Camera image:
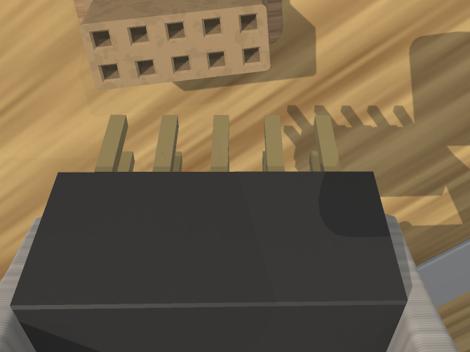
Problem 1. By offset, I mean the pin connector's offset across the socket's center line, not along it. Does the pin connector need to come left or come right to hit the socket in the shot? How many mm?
Left, 7.6 mm

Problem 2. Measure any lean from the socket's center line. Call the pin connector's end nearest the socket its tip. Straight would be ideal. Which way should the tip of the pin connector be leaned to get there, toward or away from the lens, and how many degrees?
Away from the lens, 9°

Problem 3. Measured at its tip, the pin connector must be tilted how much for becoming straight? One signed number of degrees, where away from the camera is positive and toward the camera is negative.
+9°

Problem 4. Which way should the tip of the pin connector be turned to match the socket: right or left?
Left

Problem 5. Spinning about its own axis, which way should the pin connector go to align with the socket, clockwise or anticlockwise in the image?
It should go anticlockwise.
